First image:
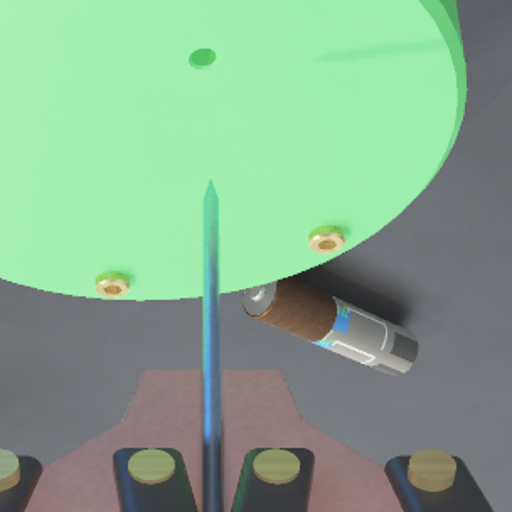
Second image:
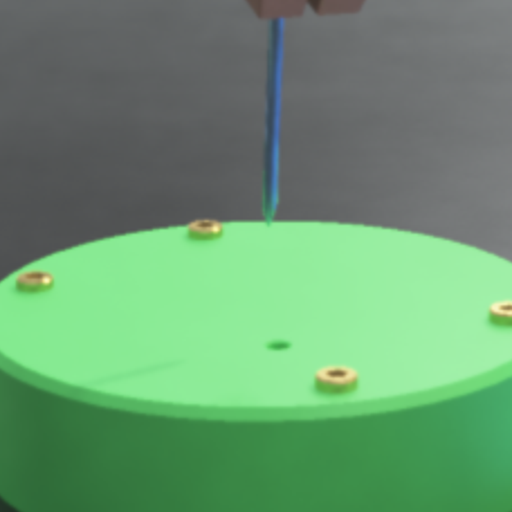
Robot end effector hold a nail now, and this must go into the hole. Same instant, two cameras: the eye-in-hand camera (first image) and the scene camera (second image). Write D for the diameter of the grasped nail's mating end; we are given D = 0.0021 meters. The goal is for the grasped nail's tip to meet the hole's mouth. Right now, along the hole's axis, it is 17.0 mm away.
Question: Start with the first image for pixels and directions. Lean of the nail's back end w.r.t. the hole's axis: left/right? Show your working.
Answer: Tip at (210, 180)
30 mm back along its center line: (211, 393)
If it were straight, that would be at (224, 394)
The difference has a component of 12.3 px left
At about 8.52 px/mm, that's 12.3 / 8.52 = 1.4 mm
Its back end leans asin(1.4 / 30) = 3° that way, so its tip points right
=> left
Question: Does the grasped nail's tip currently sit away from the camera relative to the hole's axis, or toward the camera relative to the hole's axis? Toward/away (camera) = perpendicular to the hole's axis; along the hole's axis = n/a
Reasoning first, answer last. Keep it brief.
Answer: The first image: tip at (210, 180), hole at (204, 59)
The second image: tip at (268, 227), hole at (277, 345)
Let g be the gap along the axis, d the offset away from the first image's camera, and s the offset to the right in the first image
s ≈ -0.1 mm
In the first image it looks 14.4 mm out along the axis: 0.76 g + 0.65 d = 14.4
In the second image it looks -1.1 mm across the axis (right is positive): -0.51 d - 0.86 s = -1.1
Solving: g = 17.0 mm, d = 2.3 mm
=> away
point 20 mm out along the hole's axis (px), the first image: (212, 189)
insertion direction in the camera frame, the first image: [-0.05, -0.93, 0.35]
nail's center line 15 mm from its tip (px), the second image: (272, 123)
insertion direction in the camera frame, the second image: [0.03, 0.96, 0.29]
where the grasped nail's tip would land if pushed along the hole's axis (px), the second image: (270, 340)
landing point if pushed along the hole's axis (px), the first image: (204, 71)
